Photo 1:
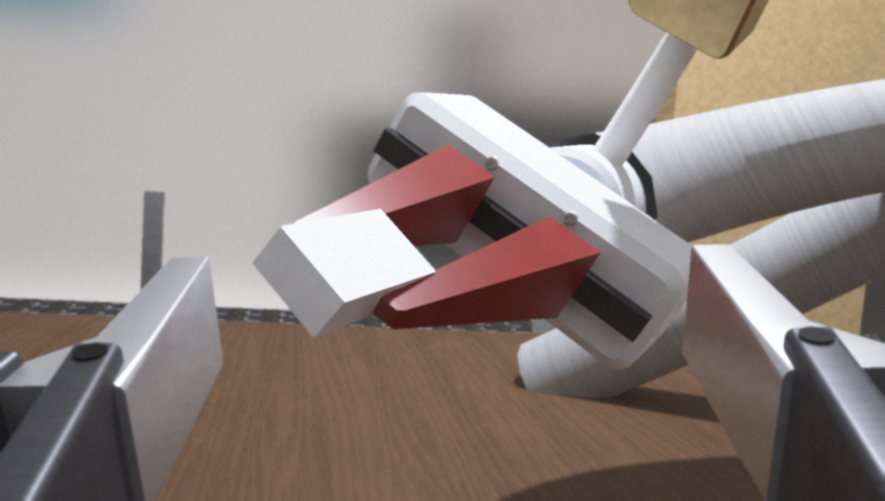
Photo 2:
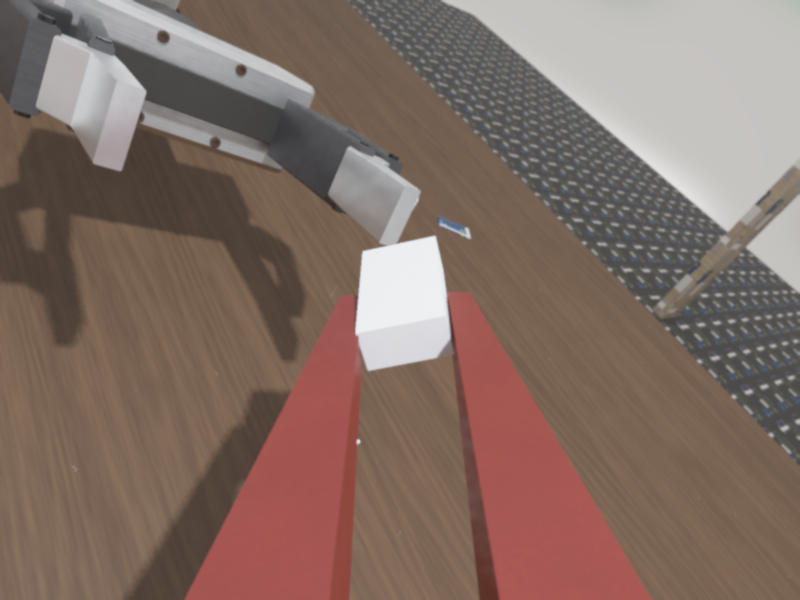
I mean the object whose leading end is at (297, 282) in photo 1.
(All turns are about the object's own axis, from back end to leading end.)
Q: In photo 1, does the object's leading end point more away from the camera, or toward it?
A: toward
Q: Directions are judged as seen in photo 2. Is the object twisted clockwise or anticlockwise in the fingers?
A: anticlockwise
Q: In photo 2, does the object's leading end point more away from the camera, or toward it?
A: away
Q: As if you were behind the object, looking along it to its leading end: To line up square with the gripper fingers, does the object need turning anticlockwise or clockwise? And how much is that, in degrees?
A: clockwise, 11.5°
